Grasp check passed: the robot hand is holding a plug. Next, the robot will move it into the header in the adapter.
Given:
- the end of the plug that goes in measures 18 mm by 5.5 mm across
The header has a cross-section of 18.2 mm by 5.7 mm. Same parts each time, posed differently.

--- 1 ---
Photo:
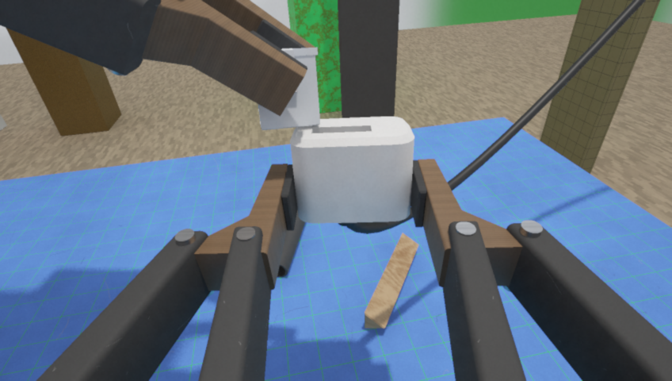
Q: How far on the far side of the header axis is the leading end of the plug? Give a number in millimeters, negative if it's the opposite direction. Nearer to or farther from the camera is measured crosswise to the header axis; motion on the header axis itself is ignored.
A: 4

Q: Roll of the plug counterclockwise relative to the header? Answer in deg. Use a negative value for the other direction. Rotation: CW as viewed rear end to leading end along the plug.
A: 15
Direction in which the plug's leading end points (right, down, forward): [0.06, 0.95, 0.31]

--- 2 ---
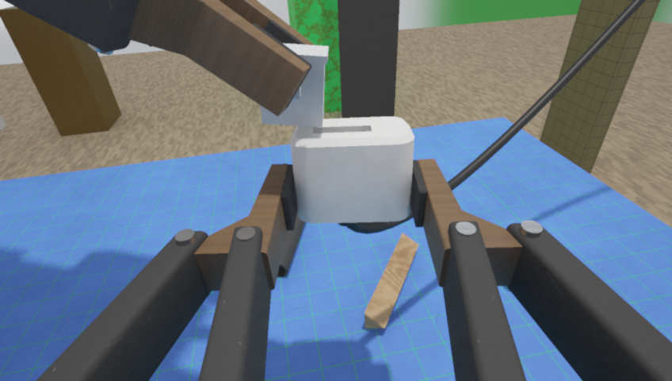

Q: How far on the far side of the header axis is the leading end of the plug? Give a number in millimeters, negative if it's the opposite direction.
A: 2

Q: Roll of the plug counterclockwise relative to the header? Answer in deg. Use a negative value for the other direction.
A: 0
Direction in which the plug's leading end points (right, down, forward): [-0.05, 0.70, 0.71]

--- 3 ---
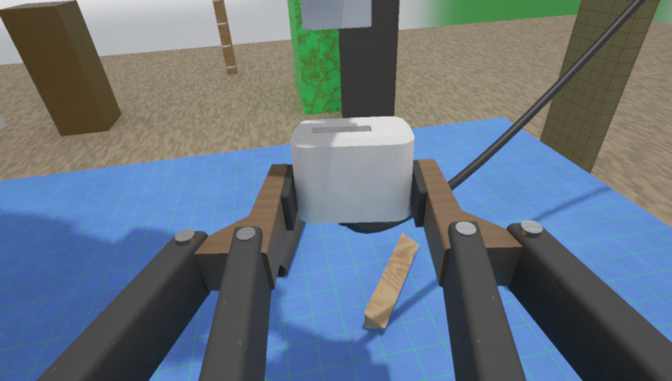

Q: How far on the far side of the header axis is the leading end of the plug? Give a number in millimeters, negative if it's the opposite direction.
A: 0

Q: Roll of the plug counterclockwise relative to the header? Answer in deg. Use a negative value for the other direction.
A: 0
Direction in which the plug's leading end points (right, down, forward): [0.05, 0.88, 0.47]

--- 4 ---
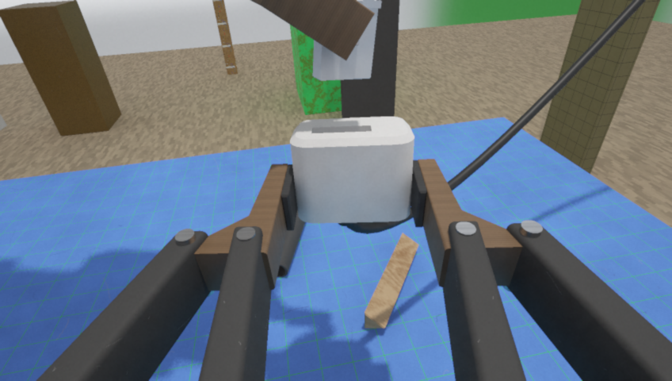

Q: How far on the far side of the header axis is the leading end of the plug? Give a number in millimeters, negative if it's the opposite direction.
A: 12

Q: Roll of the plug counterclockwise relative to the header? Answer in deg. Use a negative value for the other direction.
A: 29
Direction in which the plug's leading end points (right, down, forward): [-0.07, 0.88, 0.48]
